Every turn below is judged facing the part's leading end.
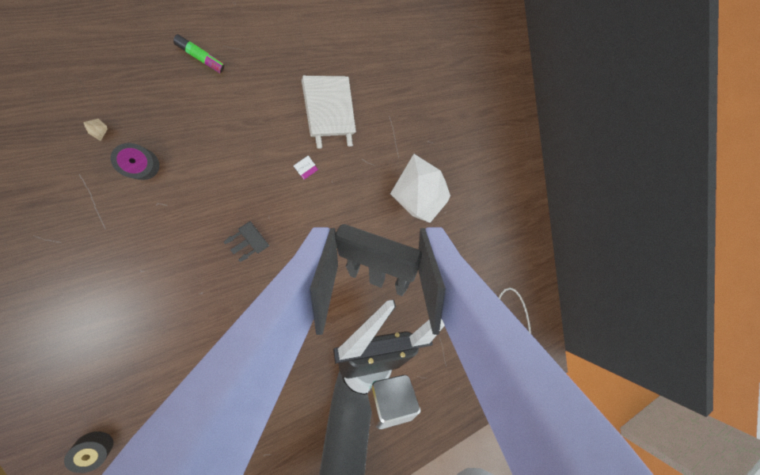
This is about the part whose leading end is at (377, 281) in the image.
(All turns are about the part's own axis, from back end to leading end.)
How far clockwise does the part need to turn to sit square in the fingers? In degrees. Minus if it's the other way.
+22
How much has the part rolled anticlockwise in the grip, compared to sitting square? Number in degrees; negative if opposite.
+22
